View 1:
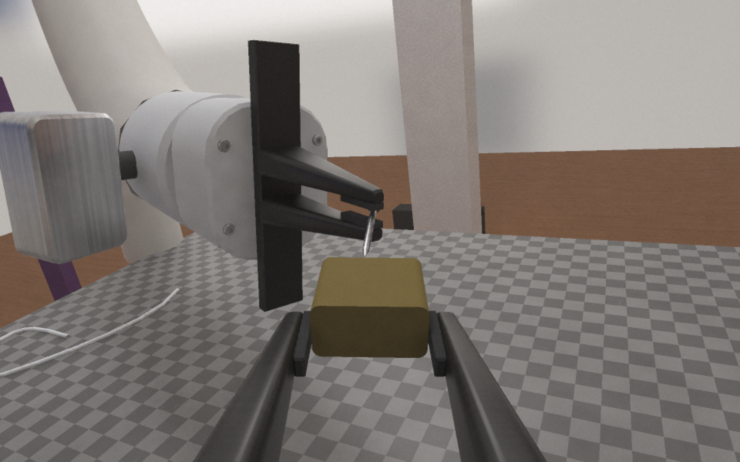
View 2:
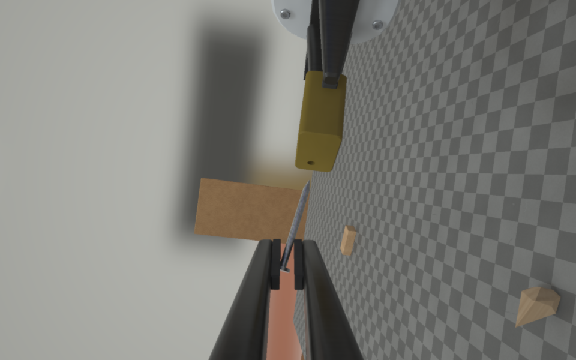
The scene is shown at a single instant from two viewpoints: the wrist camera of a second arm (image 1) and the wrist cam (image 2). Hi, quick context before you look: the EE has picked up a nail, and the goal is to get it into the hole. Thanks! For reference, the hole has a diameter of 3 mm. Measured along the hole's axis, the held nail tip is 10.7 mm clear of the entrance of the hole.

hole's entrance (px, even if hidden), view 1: (397, 276)
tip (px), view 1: (364, 256)
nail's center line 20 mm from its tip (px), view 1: (371, 220)
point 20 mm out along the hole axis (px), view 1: (395, 244)
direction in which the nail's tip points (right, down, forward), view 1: [-0.10, 0.55, -0.83]
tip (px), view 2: (309, 180)
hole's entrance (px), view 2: (311, 163)
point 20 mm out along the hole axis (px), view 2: (305, 216)
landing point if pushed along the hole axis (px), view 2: (312, 150)
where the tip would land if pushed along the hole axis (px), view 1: (363, 274)

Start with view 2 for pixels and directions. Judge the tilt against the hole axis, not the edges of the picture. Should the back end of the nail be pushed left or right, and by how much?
Right, 10.0°

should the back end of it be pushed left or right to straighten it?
right

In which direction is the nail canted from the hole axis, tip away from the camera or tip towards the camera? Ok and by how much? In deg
towards, 4.3 degrees

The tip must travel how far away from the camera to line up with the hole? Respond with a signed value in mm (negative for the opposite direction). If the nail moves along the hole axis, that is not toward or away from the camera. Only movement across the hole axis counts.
+9.1

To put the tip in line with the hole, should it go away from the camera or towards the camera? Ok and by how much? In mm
away, 9.1 mm
